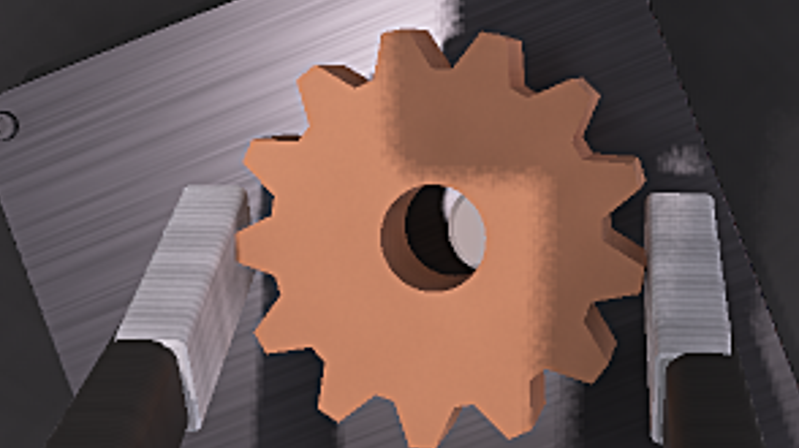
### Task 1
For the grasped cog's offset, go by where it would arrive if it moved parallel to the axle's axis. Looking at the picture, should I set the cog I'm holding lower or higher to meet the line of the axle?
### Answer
lower

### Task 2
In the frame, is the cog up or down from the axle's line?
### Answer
It's up from the line in the frame.

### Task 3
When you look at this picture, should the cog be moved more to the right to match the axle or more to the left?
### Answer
right

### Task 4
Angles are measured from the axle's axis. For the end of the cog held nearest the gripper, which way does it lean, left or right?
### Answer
left
